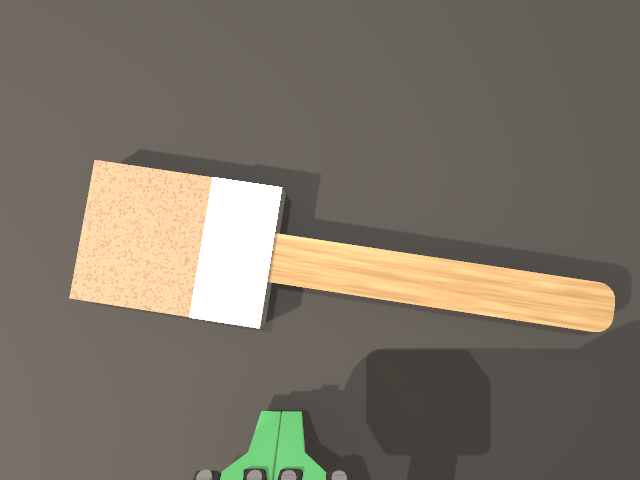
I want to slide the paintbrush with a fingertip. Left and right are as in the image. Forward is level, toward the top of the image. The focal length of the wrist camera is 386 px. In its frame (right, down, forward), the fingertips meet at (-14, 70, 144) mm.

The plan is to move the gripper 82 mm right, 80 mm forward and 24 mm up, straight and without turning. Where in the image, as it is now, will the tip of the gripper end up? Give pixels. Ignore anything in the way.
(533, 205)

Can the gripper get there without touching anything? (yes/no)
yes
